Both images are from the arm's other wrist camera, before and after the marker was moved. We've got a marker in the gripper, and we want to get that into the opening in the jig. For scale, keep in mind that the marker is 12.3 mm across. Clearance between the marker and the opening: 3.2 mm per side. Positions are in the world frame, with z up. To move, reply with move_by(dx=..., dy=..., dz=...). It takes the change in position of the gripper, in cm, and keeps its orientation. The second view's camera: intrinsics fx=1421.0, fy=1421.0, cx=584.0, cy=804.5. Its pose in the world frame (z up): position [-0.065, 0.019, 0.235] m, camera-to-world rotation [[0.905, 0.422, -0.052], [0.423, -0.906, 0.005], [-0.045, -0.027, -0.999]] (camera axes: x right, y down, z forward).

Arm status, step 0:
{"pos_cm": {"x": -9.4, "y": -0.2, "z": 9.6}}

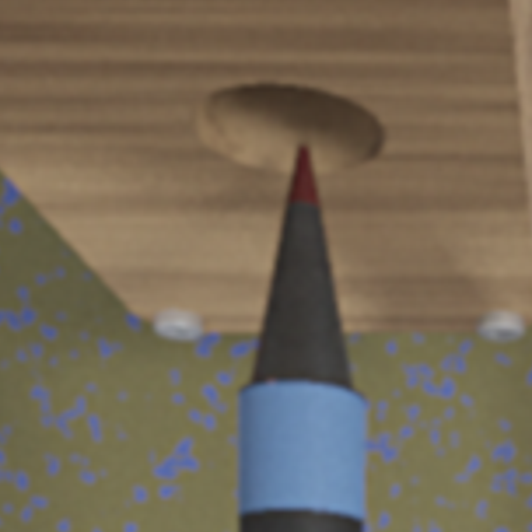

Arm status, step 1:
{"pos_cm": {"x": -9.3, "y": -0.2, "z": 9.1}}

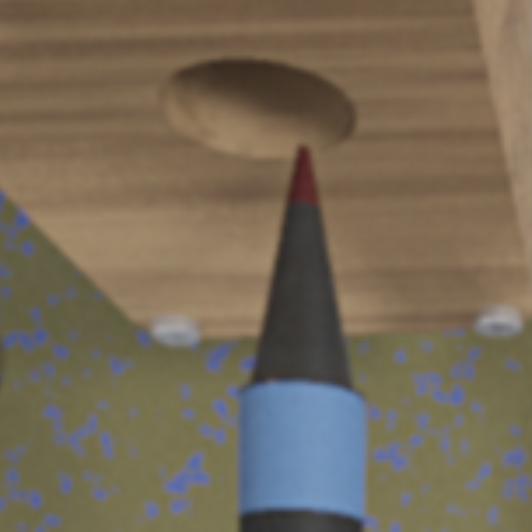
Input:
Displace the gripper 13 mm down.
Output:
move_by(dx=0.0, dy=0.0, dz=-1.3)
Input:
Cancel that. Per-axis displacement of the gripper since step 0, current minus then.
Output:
{"x": 0.1, "y": 0.0, "z": -0.5}
